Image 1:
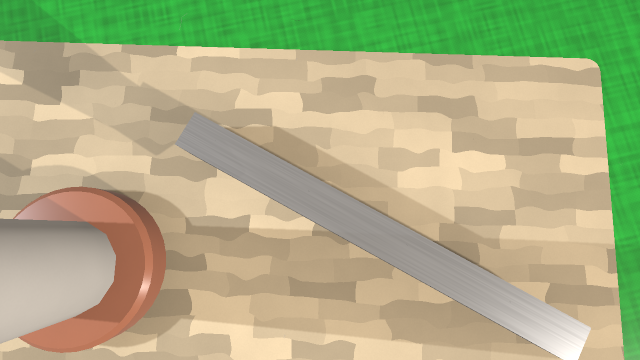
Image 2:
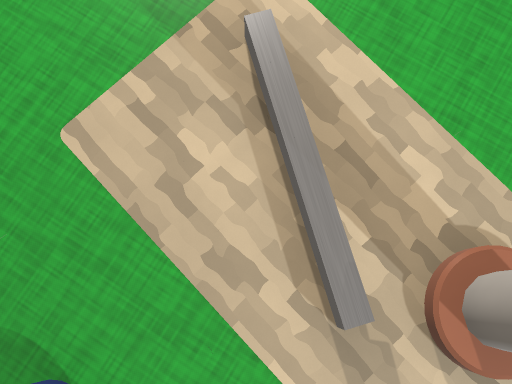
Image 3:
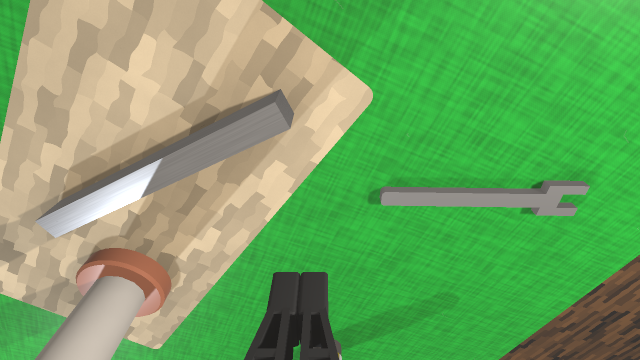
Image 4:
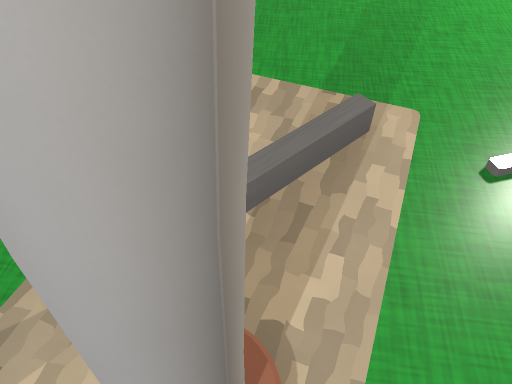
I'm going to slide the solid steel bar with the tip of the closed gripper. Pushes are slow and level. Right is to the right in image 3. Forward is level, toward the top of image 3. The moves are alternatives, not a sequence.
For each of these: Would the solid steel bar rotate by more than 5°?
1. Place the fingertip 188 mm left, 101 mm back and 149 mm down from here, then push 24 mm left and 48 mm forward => Yes
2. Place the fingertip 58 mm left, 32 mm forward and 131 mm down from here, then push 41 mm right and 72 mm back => Yes
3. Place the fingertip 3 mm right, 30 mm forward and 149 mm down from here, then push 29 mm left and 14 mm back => No
